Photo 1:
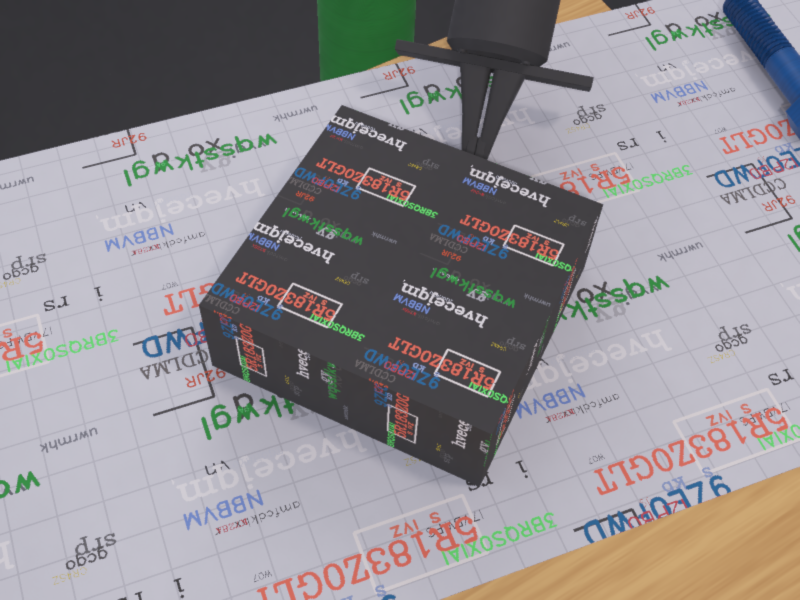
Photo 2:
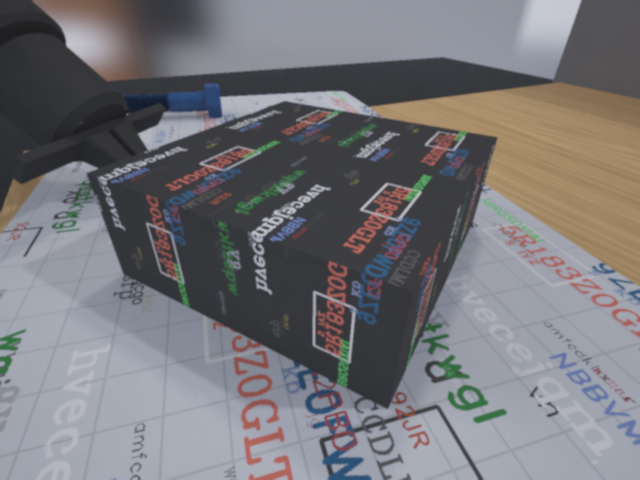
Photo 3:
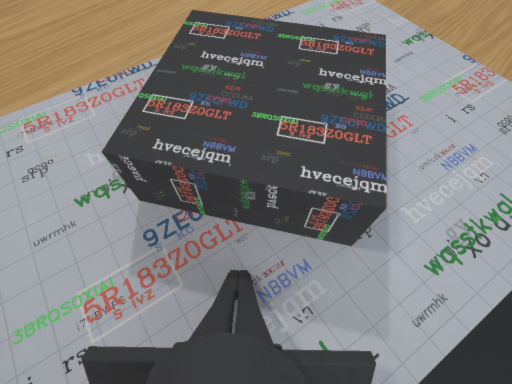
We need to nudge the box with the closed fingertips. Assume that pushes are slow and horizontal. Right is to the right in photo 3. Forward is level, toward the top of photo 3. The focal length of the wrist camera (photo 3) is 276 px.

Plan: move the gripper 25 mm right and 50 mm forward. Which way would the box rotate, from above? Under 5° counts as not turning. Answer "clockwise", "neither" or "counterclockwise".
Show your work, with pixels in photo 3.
The push goes from (239, 274) to (279, 196).
In photo 3, it goes mostly up.
The center of mass is at (264, 116). Projected to the push's height, it's at (263, 138).
The push's line passes right of the center of mass.
Pushing up, right of the center of mass, turns it counterclockwise.
Answer: counterclockwise
